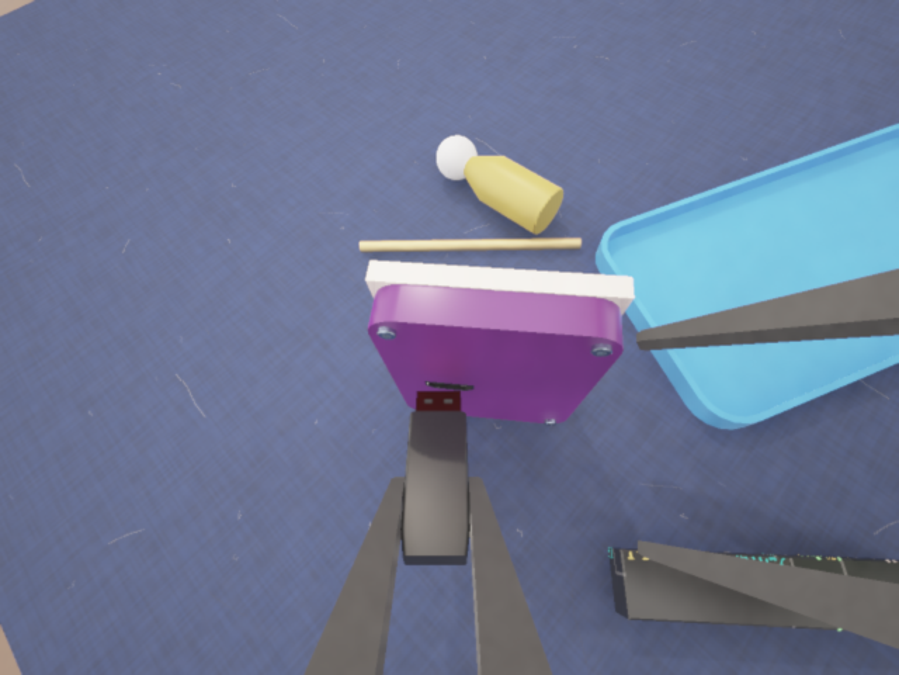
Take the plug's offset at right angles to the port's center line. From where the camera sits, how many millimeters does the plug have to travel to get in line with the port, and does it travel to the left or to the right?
3.2 mm, to the right

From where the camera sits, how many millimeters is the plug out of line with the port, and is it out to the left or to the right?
3.2 mm, to the left

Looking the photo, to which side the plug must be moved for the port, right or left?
Right

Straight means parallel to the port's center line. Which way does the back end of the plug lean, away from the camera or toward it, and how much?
Toward the camera, 21 degrees.

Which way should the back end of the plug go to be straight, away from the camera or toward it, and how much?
Away from the camera, 21 degrees.

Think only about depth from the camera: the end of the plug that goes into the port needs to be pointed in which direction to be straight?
Toward the camera

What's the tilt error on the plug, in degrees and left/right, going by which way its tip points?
5° left

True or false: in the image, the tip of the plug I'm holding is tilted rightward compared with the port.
False

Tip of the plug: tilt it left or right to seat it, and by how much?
Right by 5°
